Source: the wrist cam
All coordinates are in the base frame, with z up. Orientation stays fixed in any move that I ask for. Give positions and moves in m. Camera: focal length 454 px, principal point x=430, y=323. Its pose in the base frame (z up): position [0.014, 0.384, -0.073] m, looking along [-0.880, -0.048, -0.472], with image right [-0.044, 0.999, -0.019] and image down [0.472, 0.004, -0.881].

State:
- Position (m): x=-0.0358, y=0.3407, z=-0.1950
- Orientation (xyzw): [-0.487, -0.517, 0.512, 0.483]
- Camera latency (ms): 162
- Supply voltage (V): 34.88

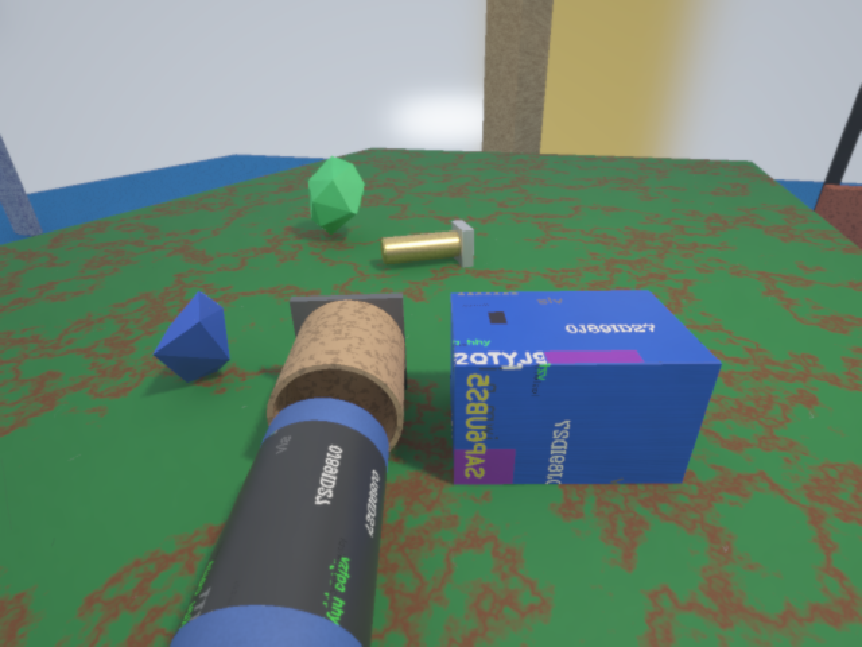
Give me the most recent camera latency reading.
162 ms
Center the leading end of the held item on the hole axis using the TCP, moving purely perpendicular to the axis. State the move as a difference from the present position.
x=0.0000, y=-0.0003, z=-0.0030
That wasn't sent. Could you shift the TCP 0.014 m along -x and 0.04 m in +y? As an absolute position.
x=-0.0498, y=0.3807, z=-0.1950
